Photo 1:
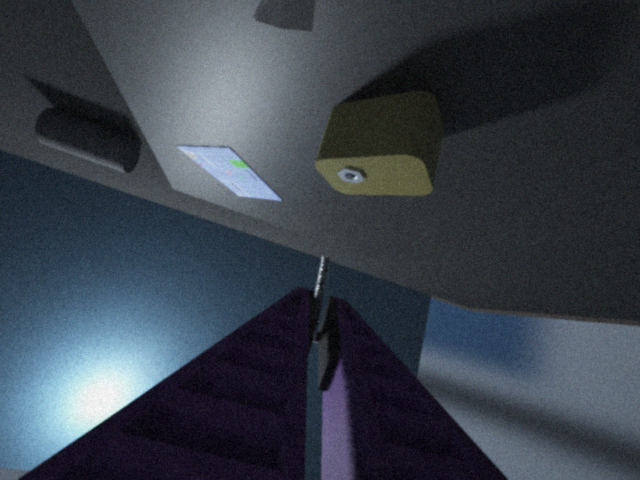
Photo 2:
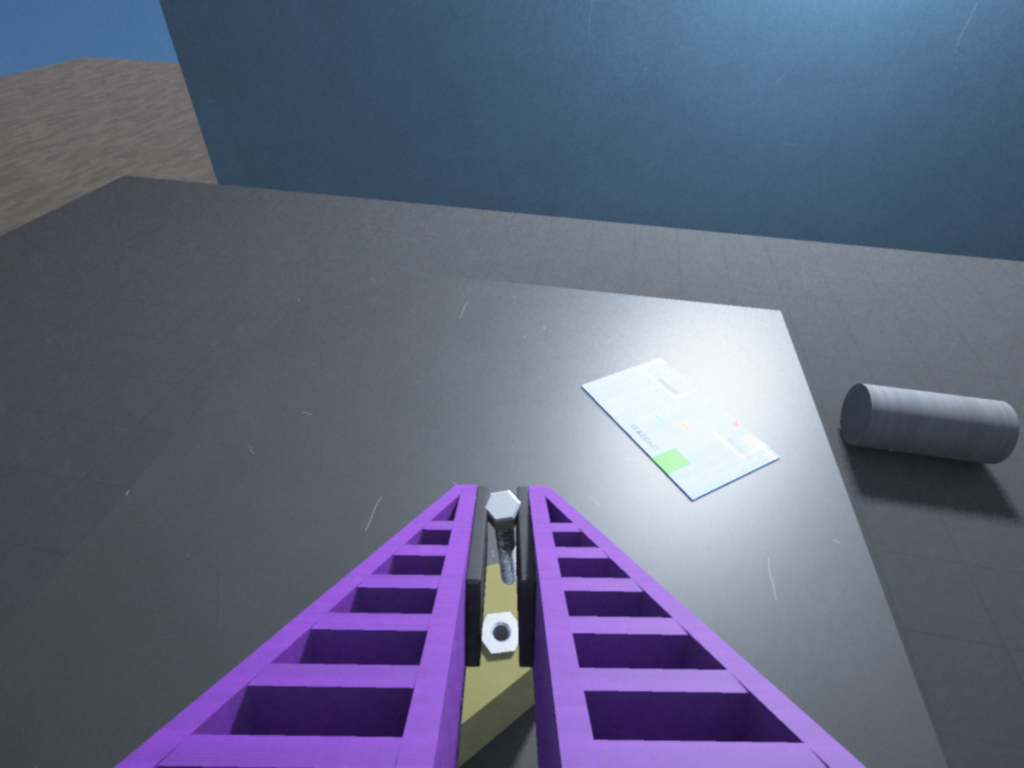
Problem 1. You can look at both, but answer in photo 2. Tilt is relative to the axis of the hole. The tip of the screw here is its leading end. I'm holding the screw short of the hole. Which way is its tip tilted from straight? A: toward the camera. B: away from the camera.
B
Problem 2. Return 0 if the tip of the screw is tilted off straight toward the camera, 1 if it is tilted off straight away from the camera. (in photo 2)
1
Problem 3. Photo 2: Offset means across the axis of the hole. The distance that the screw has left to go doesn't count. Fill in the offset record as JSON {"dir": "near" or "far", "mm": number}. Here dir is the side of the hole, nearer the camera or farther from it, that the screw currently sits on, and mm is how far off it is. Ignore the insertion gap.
{"dir": "near", "mm": 7}
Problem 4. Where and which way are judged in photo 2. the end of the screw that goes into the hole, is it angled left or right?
right
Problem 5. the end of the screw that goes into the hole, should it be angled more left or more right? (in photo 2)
left
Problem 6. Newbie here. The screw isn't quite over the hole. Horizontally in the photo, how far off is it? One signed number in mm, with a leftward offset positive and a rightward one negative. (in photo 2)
-2 mm
